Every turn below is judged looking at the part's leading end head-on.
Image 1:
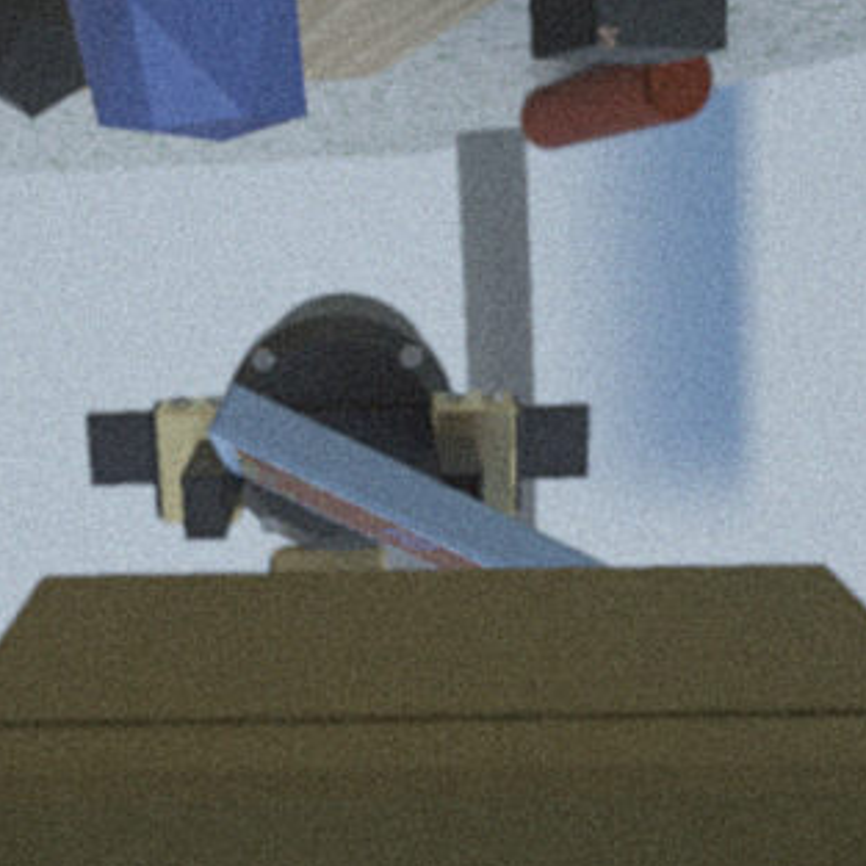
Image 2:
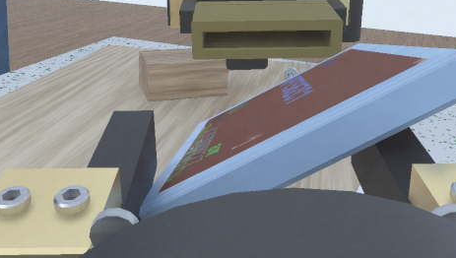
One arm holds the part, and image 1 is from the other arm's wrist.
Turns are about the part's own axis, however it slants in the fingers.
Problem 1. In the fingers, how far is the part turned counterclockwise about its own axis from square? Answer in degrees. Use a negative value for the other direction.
-26
